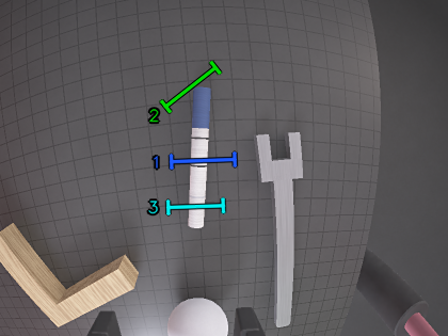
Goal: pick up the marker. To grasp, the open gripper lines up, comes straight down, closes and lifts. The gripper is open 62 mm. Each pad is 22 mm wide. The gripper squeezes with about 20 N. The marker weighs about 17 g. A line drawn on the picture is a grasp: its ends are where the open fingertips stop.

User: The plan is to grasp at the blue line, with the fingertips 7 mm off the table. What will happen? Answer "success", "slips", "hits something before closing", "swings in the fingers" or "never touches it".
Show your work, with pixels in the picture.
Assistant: Open fingertips: (171, 161) and (234, 159)
Way in: clear.
The fingers overlap it by 9 mm from their tips.
Width at the pads: 16 mm
Once gripped, the pads press on it head-on.
Weight: about 17 g
Center of mass: (199, 158), 2 mm horizontally from the middle of where it's gripped
The pads can hold that.
Answer: success
